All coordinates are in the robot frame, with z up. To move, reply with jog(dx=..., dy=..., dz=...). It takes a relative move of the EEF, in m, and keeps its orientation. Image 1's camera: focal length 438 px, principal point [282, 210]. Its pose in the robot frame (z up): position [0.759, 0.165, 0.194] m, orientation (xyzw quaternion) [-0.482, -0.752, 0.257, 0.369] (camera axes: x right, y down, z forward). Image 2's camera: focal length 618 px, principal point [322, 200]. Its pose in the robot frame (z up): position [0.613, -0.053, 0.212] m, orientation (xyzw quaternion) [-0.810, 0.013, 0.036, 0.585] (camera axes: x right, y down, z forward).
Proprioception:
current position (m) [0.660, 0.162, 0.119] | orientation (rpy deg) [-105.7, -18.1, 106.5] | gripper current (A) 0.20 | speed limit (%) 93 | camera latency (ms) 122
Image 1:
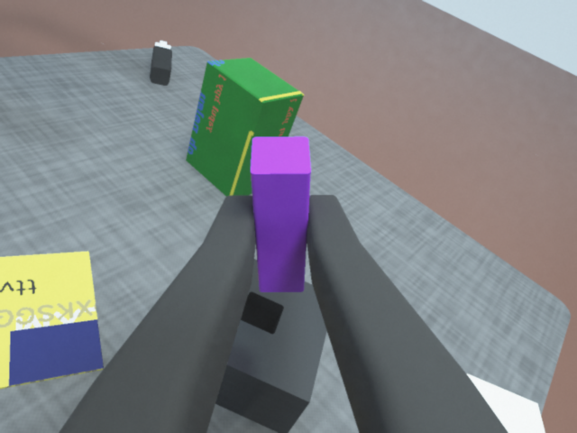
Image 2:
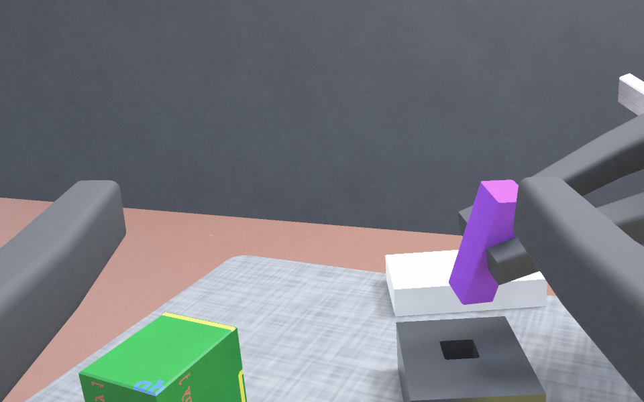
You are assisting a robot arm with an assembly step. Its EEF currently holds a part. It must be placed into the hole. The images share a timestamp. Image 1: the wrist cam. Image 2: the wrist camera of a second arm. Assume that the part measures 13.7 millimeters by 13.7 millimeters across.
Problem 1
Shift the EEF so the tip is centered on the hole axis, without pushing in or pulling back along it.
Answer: jog(dx=-0.005, dy=0.000, dz=0.000)

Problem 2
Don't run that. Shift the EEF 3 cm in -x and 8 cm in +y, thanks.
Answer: jog(dx=-0.030, dy=0.080, dz=0.000)
